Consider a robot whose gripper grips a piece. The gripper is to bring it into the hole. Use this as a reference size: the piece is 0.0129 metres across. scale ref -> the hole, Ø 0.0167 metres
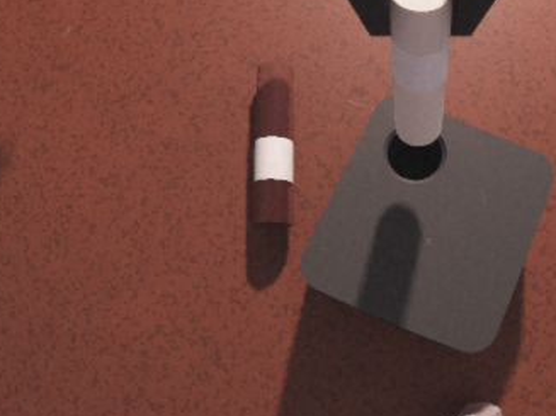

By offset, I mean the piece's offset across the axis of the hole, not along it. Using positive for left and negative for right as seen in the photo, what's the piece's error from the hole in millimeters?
+1 mm

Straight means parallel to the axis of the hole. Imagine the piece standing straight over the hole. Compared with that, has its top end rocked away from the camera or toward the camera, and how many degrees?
Away from the camera, 7 degrees.

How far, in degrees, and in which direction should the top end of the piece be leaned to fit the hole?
6° to the right

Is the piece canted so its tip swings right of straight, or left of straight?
Right

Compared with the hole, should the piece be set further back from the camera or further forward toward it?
Further forward
